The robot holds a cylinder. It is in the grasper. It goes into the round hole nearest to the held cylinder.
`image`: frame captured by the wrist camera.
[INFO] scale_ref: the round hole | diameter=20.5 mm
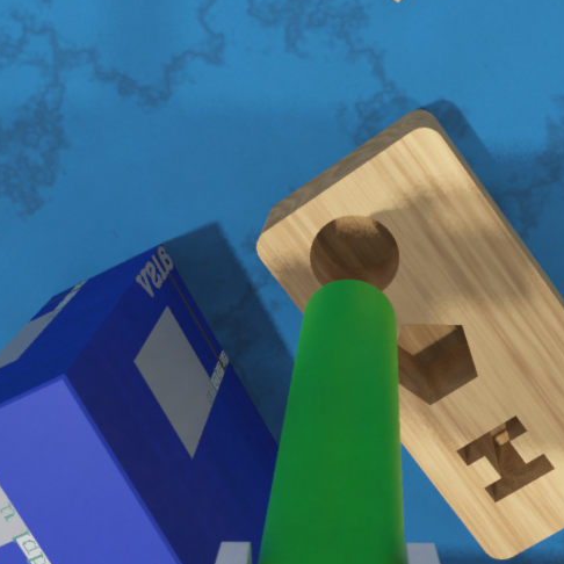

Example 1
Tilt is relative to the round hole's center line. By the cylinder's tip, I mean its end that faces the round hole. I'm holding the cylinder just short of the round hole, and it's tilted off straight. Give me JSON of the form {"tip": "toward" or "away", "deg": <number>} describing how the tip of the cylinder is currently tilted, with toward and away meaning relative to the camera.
{"tip": "toward", "deg": 3.3}
